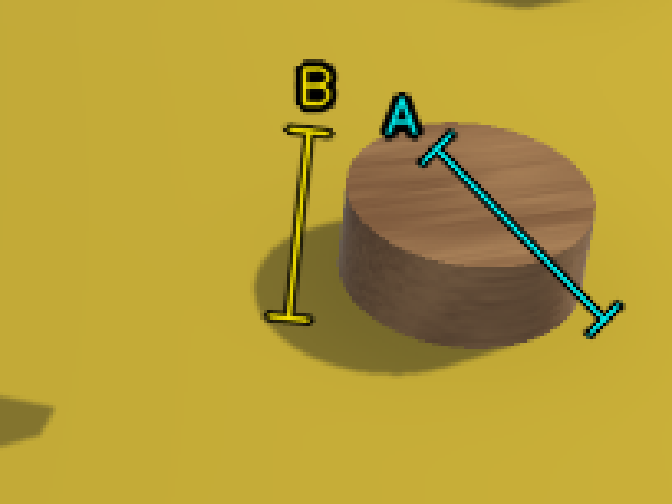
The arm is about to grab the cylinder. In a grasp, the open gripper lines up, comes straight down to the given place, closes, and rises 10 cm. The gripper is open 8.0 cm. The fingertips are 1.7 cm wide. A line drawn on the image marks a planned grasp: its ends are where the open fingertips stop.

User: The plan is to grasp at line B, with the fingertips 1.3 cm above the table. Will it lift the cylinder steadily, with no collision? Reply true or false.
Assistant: false
